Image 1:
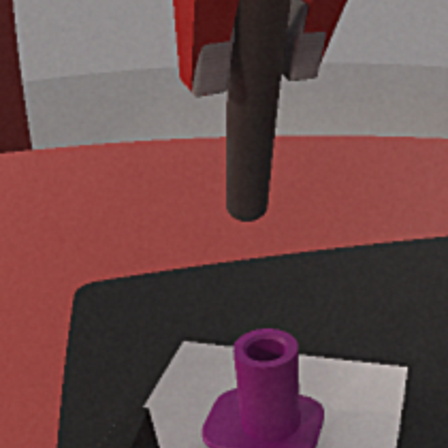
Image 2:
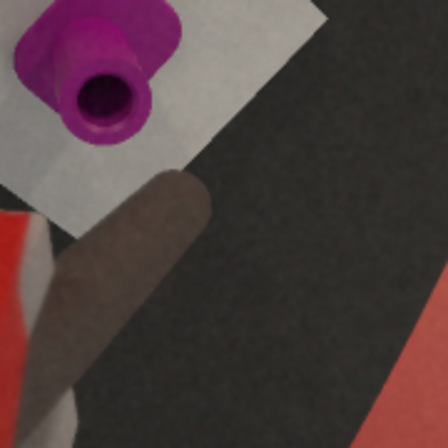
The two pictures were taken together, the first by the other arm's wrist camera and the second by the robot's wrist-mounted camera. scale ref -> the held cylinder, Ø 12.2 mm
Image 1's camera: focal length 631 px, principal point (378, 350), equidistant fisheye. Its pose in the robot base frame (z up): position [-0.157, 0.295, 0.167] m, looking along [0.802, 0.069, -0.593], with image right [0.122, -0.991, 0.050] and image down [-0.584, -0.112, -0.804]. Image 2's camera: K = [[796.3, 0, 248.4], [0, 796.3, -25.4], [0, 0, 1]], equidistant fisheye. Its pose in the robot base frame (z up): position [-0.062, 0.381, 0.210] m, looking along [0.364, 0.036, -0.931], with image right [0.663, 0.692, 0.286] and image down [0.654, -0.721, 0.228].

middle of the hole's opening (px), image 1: (265, 347)
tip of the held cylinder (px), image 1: (247, 204)
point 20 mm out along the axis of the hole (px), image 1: (261, 293)
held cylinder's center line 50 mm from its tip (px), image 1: (254, 76)
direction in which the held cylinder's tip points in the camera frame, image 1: [-0.20, 0.39, 0.90]
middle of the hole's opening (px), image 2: (105, 102)
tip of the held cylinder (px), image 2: (176, 204)
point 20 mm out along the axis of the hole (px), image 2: (118, 141)
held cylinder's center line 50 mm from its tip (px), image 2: (42, 337)
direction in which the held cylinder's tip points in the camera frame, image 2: [0.22, -0.04, 0.97]
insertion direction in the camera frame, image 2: [-0.29, -0.23, 0.93]
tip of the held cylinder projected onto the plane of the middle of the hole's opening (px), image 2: (133, 100)
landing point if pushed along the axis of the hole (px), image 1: (255, 338)

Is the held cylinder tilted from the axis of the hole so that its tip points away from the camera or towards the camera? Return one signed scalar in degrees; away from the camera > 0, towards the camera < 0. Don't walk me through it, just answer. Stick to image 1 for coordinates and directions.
31

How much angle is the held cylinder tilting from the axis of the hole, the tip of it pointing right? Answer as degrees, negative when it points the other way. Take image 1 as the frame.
-3

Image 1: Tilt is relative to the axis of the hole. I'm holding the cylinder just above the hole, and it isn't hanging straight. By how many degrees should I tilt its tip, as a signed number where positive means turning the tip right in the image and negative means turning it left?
3°

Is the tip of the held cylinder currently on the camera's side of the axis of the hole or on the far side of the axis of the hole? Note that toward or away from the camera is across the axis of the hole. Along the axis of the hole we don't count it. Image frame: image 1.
far side

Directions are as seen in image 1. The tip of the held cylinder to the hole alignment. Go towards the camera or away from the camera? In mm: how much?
towards, 5.4 mm

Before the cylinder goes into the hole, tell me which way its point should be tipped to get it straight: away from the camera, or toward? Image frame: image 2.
Toward

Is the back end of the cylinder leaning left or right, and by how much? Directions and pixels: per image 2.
Left, 25°

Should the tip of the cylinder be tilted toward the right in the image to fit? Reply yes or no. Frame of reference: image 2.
no

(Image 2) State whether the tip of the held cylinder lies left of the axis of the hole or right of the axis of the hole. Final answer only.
right

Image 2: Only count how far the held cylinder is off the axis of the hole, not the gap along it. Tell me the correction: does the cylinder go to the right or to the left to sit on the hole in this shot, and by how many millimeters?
To the left, 5.9 millimeters
